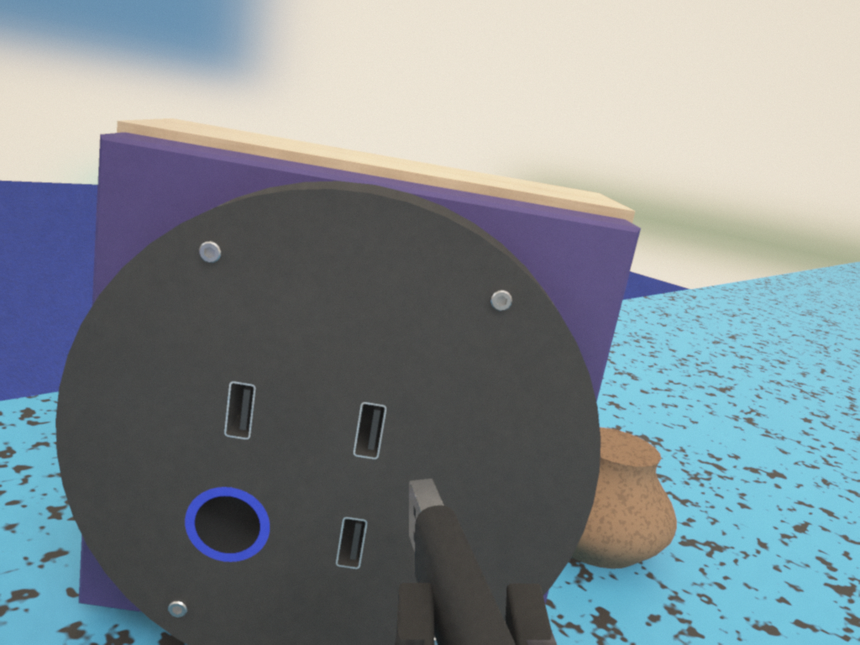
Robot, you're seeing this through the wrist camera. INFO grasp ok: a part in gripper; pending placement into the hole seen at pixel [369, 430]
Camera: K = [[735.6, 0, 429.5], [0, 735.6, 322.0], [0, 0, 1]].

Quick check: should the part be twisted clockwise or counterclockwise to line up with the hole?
clockwise
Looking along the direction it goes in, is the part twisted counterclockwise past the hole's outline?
Yes.
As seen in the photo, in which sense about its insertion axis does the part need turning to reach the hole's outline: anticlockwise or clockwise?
clockwise
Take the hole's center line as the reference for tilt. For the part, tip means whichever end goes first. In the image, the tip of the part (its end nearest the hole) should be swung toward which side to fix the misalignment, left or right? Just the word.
right
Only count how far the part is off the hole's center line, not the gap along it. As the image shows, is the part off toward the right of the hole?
Yes
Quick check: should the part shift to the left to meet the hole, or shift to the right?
It should shift to the left.
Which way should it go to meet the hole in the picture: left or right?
Left
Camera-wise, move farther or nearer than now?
Nearer
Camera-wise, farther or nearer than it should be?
Farther
